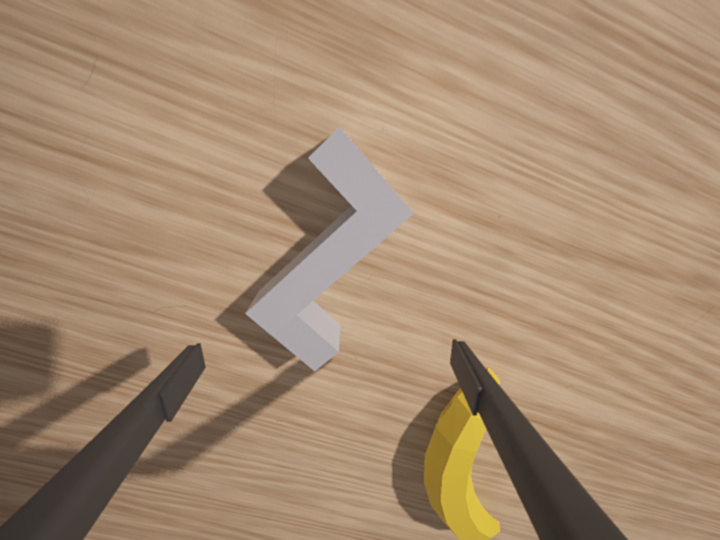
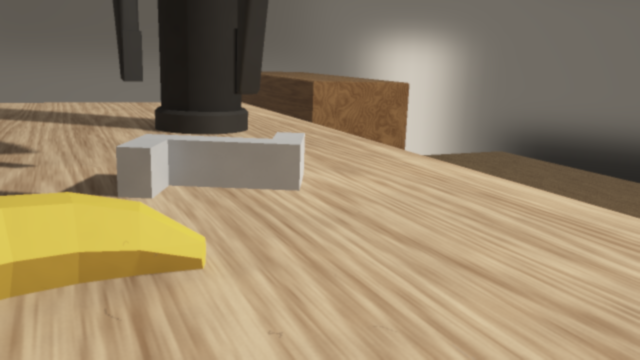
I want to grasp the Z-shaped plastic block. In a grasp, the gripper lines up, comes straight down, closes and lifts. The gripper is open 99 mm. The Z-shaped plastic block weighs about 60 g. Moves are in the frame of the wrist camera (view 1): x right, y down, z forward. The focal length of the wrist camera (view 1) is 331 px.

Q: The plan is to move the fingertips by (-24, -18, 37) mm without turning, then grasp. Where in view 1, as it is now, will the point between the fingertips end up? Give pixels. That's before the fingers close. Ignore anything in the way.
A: (287, 299)

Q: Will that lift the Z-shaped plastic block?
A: Yes

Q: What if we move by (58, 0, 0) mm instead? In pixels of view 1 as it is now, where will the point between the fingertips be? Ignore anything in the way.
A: (472, 353)
